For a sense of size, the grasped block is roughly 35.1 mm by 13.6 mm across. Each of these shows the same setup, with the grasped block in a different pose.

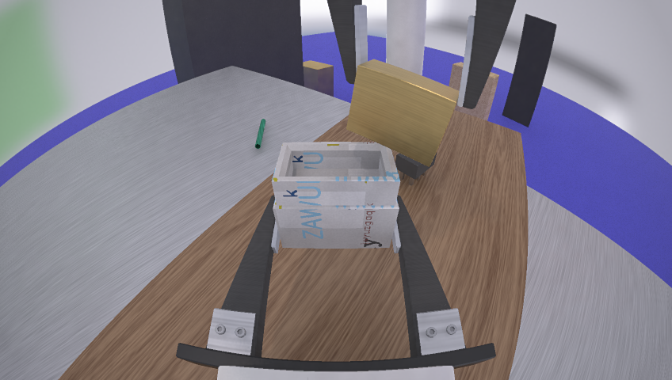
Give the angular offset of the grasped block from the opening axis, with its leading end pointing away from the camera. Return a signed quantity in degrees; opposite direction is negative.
+1
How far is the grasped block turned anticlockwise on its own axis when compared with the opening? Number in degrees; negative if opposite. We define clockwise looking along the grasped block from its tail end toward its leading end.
-31
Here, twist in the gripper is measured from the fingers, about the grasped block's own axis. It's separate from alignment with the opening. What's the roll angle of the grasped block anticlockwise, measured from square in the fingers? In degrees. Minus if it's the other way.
0
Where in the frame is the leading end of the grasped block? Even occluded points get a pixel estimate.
(392, 139)

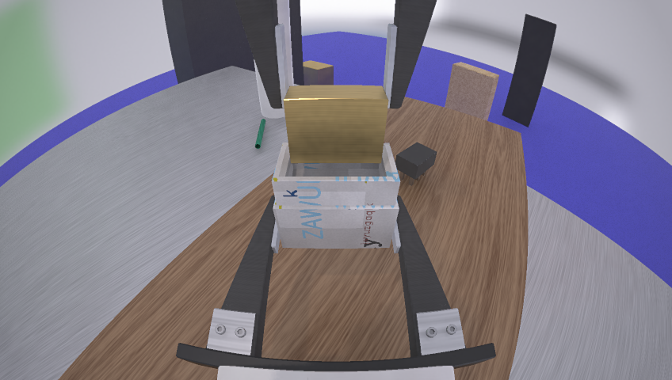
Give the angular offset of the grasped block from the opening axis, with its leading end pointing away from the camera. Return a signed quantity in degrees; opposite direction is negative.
0
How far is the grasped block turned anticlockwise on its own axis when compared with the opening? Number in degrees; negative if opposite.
0
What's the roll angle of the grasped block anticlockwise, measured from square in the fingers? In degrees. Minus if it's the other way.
0
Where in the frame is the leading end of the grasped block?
(336, 153)

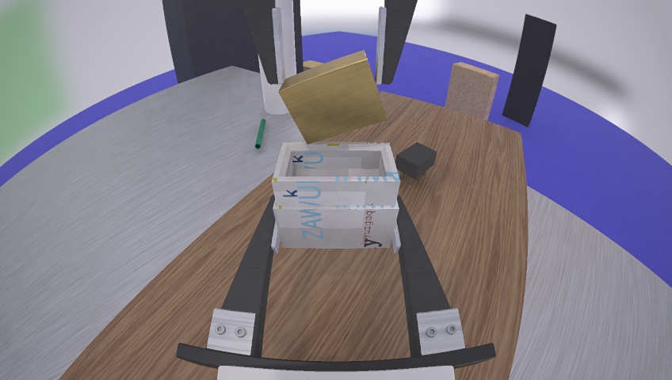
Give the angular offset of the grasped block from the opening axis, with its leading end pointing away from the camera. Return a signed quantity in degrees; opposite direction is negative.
+2
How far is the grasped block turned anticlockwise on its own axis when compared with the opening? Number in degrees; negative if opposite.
-2
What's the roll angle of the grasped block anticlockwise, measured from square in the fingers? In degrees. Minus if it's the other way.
-1
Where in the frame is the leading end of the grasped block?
(346, 124)

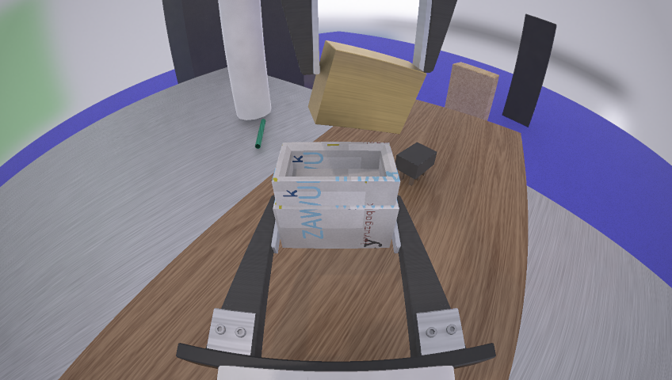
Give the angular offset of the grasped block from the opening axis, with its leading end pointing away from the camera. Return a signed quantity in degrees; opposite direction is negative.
-2
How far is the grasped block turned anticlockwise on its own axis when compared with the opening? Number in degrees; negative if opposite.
+16
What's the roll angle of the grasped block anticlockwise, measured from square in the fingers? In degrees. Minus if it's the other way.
+6
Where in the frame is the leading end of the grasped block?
(354, 120)

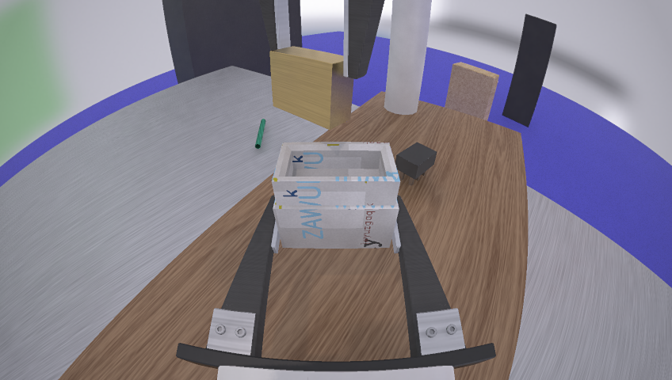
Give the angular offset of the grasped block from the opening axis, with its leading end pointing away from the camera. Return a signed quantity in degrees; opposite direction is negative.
-1
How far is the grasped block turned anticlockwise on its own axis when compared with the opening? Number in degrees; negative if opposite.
-40
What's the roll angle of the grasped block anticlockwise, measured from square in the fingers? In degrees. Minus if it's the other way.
0
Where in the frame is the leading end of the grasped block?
(309, 112)

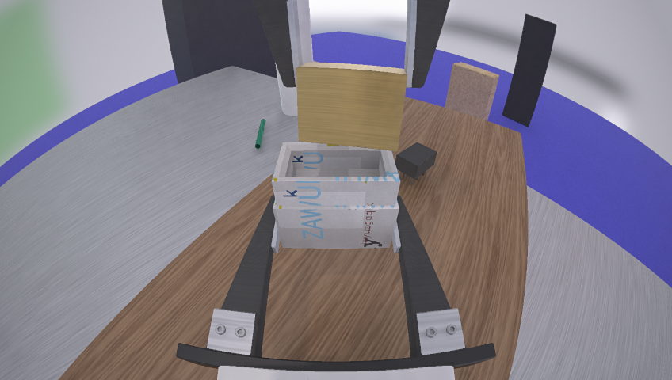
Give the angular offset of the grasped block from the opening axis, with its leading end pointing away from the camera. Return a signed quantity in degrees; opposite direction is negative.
-8
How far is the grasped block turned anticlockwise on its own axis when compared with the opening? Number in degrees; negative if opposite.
-10
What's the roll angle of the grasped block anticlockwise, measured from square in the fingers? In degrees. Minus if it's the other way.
-5
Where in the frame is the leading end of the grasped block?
(349, 138)

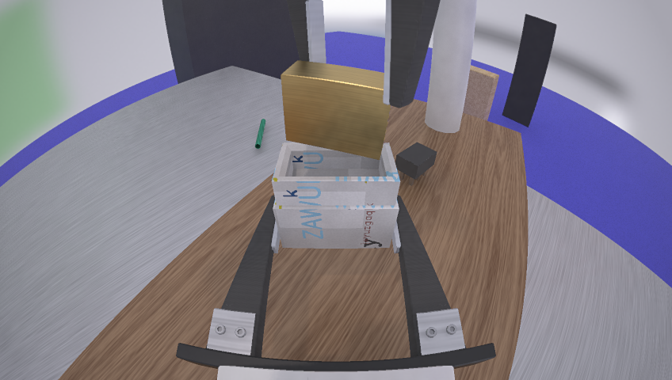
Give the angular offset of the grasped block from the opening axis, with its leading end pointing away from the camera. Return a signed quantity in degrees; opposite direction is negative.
+6
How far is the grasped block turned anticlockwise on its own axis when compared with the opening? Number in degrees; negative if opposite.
-15
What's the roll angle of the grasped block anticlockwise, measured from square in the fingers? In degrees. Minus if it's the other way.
+31
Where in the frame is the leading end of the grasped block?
(336, 139)

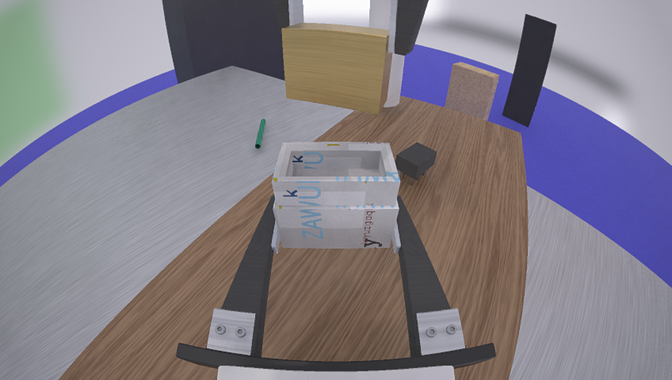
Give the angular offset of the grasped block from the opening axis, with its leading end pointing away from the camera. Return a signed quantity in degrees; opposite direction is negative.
+2
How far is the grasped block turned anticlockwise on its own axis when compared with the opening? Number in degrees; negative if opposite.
-21
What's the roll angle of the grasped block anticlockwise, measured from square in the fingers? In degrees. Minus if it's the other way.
+10
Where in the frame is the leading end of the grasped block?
(336, 98)
